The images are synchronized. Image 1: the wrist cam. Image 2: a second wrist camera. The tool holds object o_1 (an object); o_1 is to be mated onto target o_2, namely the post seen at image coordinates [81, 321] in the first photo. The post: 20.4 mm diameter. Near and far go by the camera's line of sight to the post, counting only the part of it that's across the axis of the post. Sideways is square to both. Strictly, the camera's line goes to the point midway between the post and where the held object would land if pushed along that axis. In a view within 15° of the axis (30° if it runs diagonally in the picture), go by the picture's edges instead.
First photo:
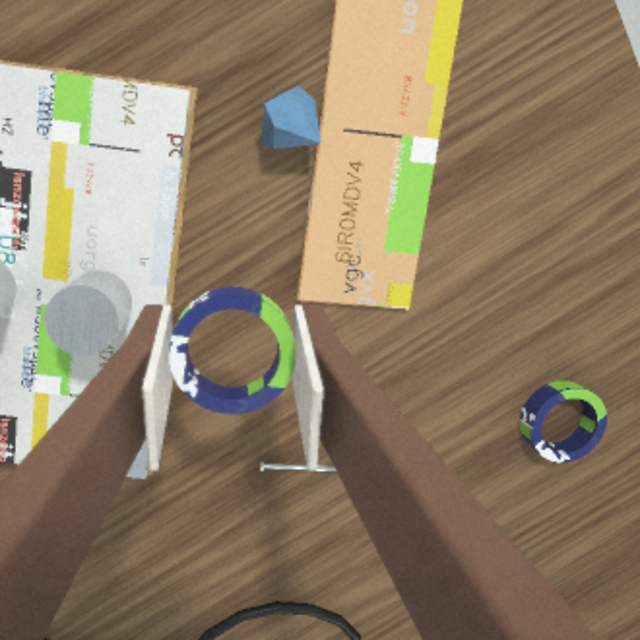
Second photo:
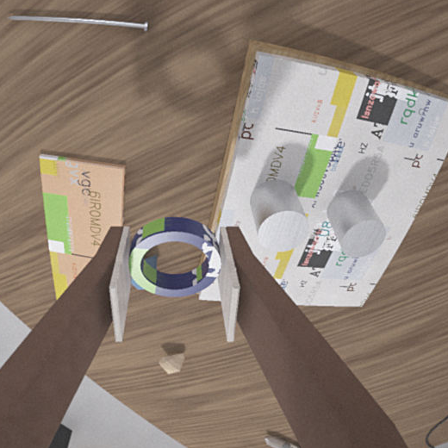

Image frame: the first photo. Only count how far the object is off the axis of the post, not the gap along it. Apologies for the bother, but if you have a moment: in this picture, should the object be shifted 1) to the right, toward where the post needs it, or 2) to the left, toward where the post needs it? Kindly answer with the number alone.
2
